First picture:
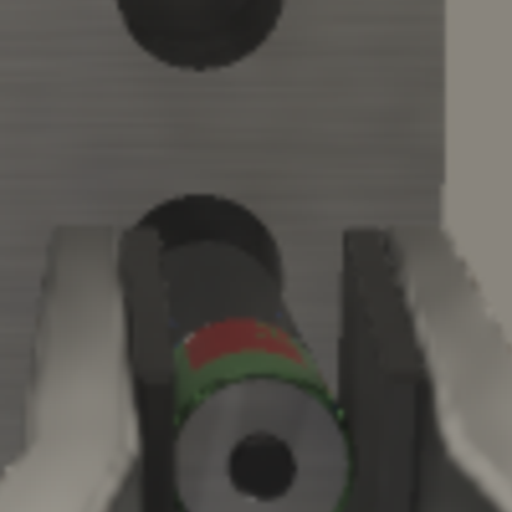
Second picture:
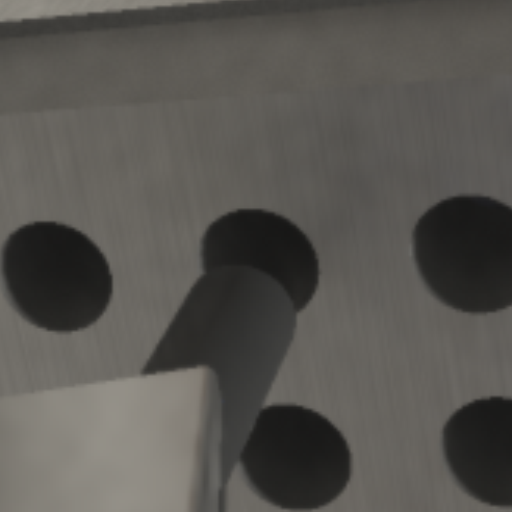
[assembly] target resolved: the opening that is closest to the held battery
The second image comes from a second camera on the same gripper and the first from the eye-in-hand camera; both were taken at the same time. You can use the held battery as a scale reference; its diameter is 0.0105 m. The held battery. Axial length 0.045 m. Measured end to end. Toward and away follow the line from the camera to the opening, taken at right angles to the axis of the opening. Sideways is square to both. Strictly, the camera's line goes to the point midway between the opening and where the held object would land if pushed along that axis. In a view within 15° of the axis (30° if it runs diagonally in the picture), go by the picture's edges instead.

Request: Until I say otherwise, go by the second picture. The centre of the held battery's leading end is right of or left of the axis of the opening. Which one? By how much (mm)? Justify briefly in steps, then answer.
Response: Tip at (241,314), opening at (257,266)
Gap along the axis ≈ 9.9 mm
Pushed straight in, it lands at (266,267)
Its miss has a component of 8.3 px right
Scale that way ≈ 10.29 px/mm
Offset = 8.3 / 10.29 = 0.8 mm
=> 0.8 mm right
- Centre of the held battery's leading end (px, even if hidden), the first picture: (205,315)
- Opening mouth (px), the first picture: (199,278)
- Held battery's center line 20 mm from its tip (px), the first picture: (227,375)
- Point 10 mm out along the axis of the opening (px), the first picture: (208,303)
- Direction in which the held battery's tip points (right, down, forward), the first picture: [0.00, -0.08, 1.00]
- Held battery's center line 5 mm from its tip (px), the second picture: (228,339)
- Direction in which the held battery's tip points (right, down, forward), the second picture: [0.22, -0.34, 0.91]
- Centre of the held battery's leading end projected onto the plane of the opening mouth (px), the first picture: (196,290)

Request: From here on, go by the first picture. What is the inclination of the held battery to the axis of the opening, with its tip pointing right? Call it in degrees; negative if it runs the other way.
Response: 0
